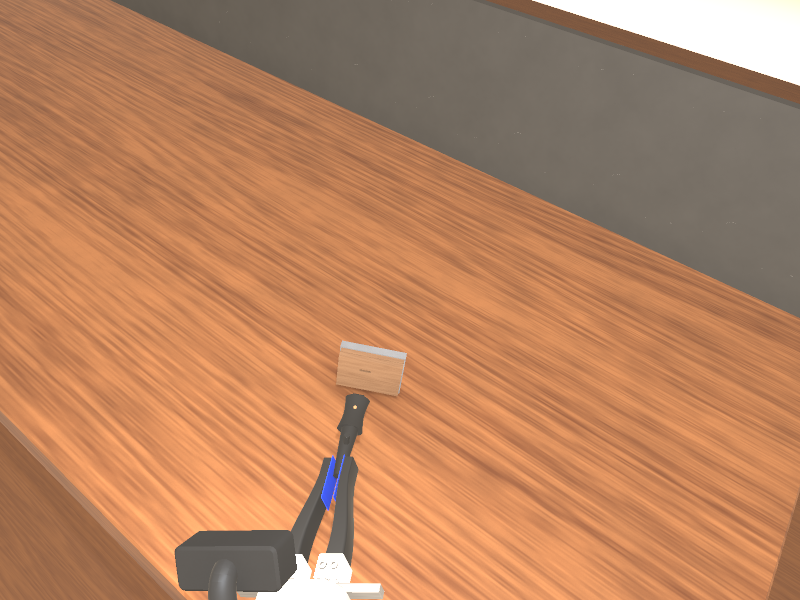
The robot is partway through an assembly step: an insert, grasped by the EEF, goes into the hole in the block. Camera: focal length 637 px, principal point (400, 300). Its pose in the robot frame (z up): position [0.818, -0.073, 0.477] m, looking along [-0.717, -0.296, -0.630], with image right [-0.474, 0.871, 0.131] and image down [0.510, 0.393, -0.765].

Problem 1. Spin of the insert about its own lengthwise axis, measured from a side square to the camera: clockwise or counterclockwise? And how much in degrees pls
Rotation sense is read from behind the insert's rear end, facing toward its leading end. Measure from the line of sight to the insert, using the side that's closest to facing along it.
Unclear from this view: probably between 11.0° clockwise and 19.0° counterclockwise. A closer look or another angle would help.
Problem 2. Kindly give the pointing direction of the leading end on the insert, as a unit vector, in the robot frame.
[-0.94, -0.35, 0.00]
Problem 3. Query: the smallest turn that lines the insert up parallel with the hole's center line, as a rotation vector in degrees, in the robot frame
[0, 0, 0]
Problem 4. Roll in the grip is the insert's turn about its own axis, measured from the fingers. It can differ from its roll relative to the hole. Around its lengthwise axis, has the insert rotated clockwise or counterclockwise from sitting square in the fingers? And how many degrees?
Unclear from this view: somewhere between 33.0° clockwise and 3.0° clockwise. A closer look or another angle would help.
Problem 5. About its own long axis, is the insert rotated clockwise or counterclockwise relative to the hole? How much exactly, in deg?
Can't tell exactly from this view: somewhere between 14.0° clockwise and 17.0° counterclockwise. A closer look or another angle would help.
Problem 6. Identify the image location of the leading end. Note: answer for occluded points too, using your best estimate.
(358, 394)
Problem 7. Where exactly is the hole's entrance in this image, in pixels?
(365, 371)
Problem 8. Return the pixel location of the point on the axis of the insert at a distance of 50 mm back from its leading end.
(347, 440)
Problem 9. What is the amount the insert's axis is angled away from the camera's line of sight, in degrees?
48.3°
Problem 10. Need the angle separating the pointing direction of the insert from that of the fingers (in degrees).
0.1°
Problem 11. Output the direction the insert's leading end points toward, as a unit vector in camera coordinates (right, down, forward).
[0.14, -0.62, 0.77]
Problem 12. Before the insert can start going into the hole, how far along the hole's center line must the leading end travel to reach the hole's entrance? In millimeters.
29.2 mm
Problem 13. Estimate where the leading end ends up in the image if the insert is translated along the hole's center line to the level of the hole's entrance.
(365, 371)
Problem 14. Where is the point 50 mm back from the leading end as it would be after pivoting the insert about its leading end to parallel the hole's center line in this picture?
(347, 440)
